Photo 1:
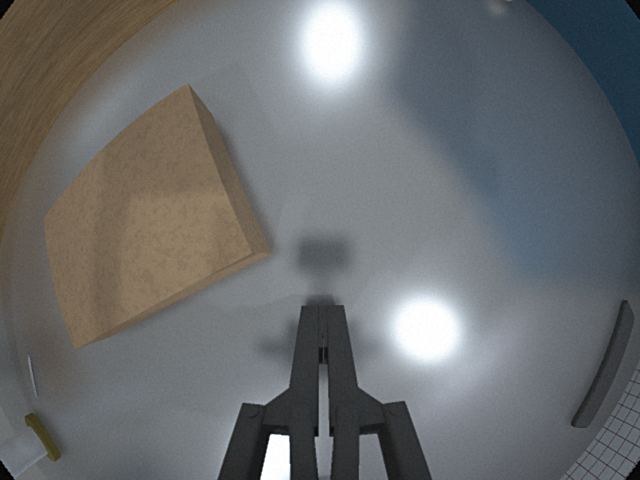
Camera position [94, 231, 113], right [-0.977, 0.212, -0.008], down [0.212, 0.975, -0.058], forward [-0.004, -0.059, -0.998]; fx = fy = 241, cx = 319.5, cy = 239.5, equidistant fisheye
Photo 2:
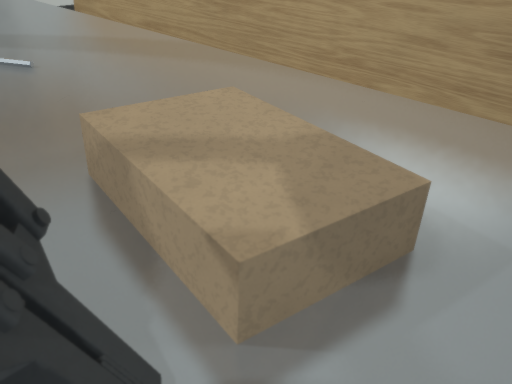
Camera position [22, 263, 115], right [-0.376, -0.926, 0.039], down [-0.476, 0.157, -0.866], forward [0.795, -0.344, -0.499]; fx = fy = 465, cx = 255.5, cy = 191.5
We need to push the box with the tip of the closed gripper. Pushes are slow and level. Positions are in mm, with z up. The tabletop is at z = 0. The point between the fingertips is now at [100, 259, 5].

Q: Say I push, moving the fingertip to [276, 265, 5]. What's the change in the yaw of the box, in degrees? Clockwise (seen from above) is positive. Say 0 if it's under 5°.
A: 0
